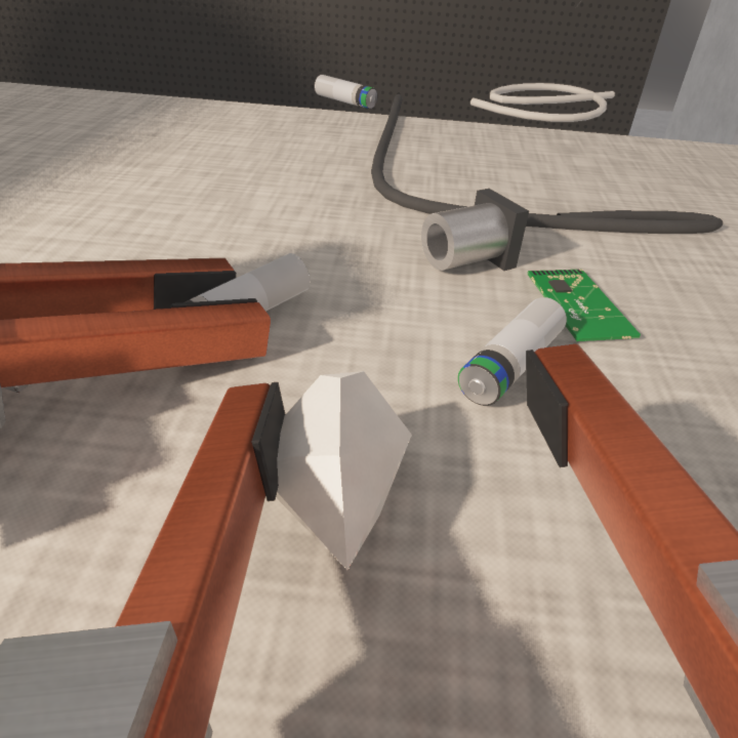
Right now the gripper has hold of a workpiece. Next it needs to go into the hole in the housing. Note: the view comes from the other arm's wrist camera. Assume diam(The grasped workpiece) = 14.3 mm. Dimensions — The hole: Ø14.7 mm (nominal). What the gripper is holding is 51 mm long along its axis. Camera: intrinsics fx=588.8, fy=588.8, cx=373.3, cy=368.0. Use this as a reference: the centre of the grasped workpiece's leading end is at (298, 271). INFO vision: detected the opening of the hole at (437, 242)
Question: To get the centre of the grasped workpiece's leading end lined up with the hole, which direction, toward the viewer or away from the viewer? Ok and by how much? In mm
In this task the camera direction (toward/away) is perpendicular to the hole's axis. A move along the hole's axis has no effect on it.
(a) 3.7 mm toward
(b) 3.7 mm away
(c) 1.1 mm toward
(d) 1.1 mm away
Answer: c
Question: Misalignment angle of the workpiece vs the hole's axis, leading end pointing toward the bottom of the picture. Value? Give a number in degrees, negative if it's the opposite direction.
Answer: -12
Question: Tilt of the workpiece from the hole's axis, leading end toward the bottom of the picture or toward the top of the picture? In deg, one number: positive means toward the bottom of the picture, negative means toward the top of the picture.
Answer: -12
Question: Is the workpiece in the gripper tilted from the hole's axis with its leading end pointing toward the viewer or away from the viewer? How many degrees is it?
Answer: away, 8 degrees
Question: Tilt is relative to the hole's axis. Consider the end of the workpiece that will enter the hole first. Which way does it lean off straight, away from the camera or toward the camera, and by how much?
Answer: Away from the camera, 8°
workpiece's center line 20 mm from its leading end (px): (251, 294)
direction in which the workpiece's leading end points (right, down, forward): [0.73, -0.47, 0.49]
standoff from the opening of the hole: 59.6 mm
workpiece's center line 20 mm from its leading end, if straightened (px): (245, 283)
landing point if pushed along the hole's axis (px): (435, 241)
